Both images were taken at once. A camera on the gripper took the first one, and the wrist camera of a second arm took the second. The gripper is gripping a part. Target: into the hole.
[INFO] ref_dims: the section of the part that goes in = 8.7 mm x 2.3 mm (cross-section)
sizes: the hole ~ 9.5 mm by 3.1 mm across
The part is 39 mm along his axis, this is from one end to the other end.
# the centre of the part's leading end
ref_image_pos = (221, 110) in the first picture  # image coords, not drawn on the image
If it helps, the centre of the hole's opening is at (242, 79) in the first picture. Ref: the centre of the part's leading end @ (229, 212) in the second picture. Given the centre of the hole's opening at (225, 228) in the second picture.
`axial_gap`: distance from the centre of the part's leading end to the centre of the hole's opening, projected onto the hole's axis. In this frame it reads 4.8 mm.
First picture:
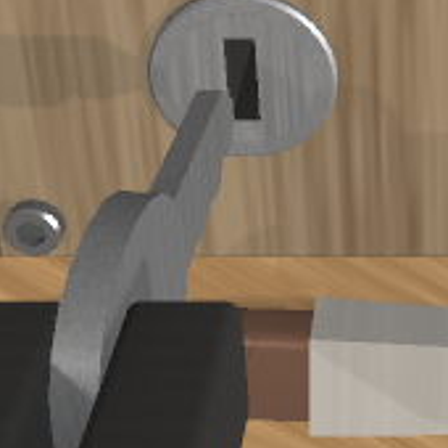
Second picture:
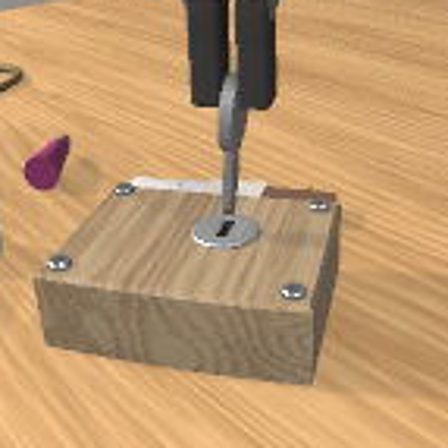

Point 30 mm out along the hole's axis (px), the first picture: (178, 296)
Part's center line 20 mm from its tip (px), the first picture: (159, 255)
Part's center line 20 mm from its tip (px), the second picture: (232, 143)
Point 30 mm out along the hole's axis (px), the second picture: (221, 124)
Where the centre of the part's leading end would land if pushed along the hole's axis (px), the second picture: (230, 228)
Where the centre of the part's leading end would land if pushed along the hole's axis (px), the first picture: (230, 82)
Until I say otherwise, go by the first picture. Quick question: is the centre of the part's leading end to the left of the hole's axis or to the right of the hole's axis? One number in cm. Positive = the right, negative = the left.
-0.1
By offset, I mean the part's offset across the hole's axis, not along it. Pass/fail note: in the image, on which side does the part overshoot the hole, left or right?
Left
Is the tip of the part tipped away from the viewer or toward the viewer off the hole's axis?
Toward
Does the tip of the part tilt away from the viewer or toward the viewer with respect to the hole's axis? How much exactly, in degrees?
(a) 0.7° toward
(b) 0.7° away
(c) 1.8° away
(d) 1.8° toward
d
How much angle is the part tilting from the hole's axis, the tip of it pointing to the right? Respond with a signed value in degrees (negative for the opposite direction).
+3.8
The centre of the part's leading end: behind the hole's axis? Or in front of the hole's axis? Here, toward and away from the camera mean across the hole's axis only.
Behind
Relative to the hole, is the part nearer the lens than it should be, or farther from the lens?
Farther
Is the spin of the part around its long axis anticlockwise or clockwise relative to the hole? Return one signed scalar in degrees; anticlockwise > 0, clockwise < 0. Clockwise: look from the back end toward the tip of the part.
0.0
